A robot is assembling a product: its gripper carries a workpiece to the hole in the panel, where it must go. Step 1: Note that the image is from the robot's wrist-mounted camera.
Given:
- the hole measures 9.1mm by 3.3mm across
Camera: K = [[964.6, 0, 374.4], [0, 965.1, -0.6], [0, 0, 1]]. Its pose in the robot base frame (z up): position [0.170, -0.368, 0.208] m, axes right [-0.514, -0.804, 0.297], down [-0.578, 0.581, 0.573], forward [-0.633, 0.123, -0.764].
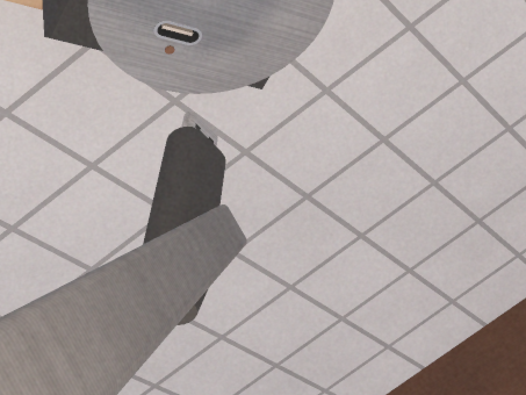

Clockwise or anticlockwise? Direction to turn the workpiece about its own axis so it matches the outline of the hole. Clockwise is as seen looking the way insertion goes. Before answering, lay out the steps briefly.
Across its leading end, its midline runs from (186, 111) to (215, 140)
Matched to the hole, that would run from (180, 118) to (221, 134)
So it's rolled about 25° clockwise
Answer: Anticlockwise
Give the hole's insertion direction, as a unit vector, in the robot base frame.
[0.00, 0.00, -1.00]
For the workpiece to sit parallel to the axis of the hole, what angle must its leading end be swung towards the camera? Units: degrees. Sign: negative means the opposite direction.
+9
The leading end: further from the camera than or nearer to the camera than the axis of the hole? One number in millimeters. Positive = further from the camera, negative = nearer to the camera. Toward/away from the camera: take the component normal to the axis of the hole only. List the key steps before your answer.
Leading end at (201, 126), hole at (178, 33)
Gap along the axis ≈ 28.9 mm
Pushed straight in, it lands at (178, 32)
Its miss has a component of 0.7 px nearer to the camera
Scale that way ≈ 3.82 px/mm
Offset = 0.7 / 3.82 = 0.2 mm
Answer: -0.2
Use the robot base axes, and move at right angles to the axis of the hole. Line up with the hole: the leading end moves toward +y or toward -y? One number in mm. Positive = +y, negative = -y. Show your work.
Move to the right ≈ -0.1 mm, along [-0.49, -0.87, 0.00]
Move further from the camera ≈ 0.2 mm, along [-0.87, 0.49, 0.00]
y: -0.1 × -0.87 + 0.2 × 0.49 = 0.2 mm
Answer: +0.2
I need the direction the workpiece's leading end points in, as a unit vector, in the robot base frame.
[-0.25, -0.14, -0.96]
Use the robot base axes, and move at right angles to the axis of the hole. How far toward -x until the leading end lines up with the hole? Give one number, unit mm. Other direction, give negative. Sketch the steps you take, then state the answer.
Move to the right ≈ -0.1 mm, along [-0.49, -0.87, 0.00]
Move further from the camera ≈ 0.2 mm, along [-0.87, 0.49, 0.00]
x: -0.1 × -0.49 + 0.2 × -0.87 = -0.1 mm
Answer: +0.1
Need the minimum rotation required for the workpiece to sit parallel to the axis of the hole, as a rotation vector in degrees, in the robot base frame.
[8, -14, 0]
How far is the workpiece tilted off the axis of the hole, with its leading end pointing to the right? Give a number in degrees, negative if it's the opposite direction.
+14
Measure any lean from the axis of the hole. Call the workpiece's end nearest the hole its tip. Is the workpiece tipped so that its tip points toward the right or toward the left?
Its tip points toward the right.
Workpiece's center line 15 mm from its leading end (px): (191, 179)
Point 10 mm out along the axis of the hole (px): (185, 63)
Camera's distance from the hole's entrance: 20.4 cm
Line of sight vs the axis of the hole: 38 deg
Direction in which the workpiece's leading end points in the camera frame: [-0.05, -0.49, 0.87]
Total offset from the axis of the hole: 0.2 mm
